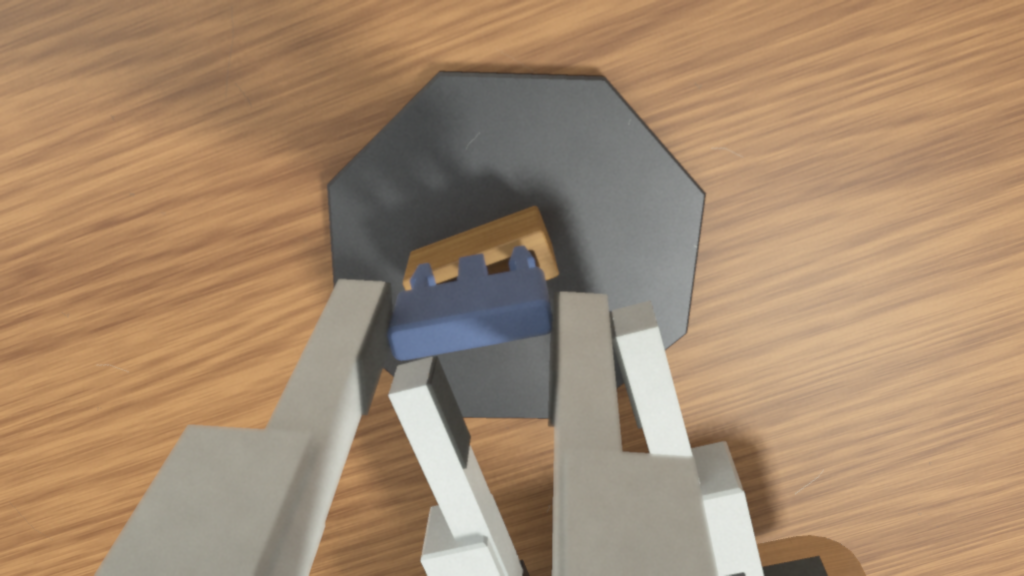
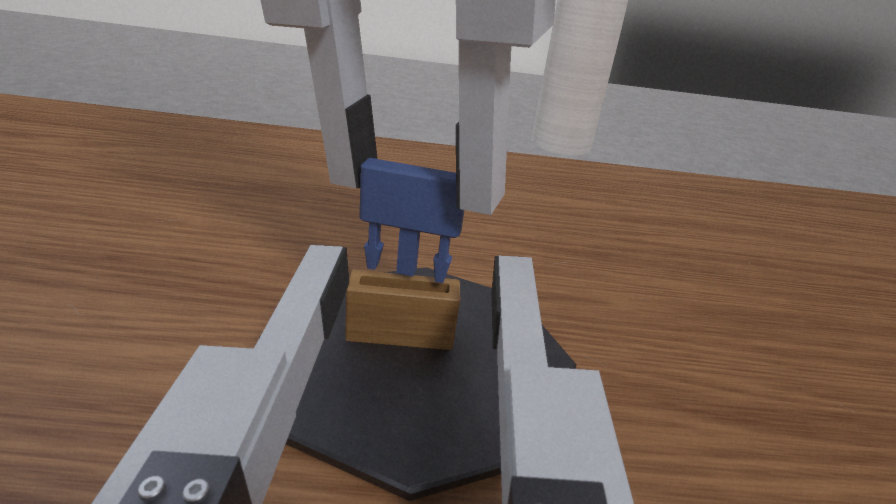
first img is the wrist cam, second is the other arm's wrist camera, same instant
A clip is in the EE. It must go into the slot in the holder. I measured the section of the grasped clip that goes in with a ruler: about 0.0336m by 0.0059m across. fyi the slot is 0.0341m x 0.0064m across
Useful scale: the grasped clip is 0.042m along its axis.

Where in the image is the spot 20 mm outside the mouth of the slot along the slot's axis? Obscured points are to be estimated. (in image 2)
(408, 238)
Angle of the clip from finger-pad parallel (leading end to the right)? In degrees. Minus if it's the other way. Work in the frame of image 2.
-5
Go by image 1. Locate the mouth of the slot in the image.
(480, 278)
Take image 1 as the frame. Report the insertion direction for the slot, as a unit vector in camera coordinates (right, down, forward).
[-0.03, -0.39, 0.92]
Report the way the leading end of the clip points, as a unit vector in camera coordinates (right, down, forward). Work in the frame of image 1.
[-0.03, -0.39, 0.92]
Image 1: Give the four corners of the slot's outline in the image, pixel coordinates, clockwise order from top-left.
(420, 289), (533, 248), (541, 268), (429, 308)
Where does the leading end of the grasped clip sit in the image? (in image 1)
(473, 264)
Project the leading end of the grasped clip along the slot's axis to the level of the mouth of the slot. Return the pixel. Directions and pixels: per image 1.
(473, 261)
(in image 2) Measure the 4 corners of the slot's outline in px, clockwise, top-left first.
(361, 275), (449, 283), (449, 293), (358, 284)
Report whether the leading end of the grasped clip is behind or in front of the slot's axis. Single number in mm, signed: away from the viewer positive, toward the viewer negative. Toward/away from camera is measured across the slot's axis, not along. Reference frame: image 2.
5.5
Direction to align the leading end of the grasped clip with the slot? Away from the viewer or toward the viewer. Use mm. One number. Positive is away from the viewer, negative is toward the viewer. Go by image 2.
-5.5
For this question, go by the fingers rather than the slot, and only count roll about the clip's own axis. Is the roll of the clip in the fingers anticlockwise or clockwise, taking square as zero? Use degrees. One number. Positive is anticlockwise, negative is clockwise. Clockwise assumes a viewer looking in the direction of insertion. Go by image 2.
13
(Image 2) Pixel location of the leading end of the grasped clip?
(406, 271)
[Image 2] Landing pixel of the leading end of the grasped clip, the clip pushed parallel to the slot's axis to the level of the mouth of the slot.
(406, 276)
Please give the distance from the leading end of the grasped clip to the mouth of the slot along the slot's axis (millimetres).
2.1
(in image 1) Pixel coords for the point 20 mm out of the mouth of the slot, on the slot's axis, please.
(480, 308)
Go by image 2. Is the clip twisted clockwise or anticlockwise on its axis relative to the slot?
clockwise
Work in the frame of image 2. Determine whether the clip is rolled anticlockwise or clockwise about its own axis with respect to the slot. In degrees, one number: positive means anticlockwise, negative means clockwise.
-10
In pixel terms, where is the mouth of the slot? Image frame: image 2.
(404, 284)
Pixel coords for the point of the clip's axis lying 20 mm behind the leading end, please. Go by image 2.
(410, 226)
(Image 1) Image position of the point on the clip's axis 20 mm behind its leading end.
(472, 293)
